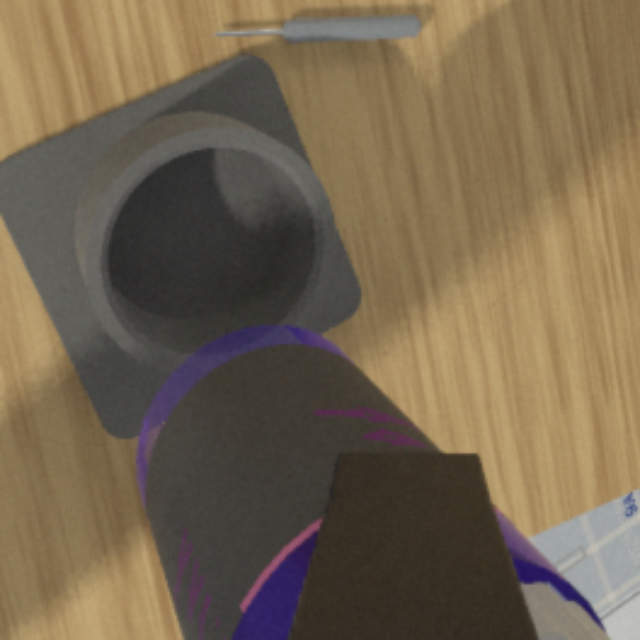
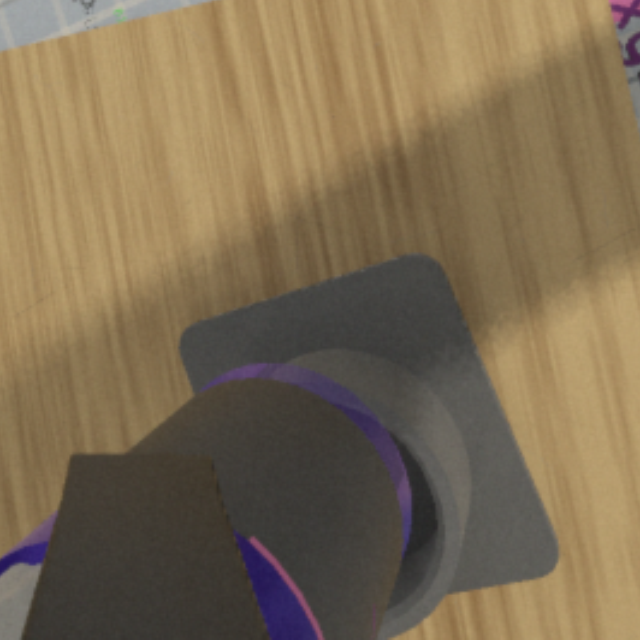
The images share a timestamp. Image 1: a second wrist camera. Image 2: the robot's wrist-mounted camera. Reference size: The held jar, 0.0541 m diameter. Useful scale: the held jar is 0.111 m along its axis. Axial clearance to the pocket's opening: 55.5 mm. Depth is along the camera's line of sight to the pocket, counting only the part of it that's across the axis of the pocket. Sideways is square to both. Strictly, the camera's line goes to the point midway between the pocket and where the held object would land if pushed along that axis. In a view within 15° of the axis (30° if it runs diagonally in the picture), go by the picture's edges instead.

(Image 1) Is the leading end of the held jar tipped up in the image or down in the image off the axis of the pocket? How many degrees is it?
0.0 degrees
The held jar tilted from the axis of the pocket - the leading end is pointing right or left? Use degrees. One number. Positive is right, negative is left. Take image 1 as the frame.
0.0
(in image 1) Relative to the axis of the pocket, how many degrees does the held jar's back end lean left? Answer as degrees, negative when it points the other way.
0.0
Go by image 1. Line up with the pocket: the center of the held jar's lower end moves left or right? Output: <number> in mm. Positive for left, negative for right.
-3.5
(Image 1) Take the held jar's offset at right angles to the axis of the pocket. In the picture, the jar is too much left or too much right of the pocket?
Too much left
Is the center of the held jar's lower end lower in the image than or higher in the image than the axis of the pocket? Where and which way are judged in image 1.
lower
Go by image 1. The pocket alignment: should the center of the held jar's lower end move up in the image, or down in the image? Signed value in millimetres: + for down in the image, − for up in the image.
-28.1
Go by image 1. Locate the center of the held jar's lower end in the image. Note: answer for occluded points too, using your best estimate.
(257, 440)
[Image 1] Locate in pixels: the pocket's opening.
(217, 253)
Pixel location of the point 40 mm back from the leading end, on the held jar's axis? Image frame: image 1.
(313, 533)
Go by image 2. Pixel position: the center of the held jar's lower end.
(287, 483)
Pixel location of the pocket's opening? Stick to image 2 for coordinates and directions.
(325, 510)
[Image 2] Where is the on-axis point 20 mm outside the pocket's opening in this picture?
(308, 540)
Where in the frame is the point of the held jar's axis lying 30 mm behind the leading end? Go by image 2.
(248, 539)
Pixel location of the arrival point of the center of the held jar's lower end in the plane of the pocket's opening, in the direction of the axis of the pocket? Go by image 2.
(337, 409)
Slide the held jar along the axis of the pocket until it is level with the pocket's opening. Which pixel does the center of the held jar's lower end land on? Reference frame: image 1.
(205, 353)
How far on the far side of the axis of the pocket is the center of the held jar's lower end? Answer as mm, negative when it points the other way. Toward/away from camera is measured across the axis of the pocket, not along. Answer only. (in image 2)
-26.2
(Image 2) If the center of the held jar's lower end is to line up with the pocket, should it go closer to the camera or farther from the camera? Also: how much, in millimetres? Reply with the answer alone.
farther, 26.2 mm
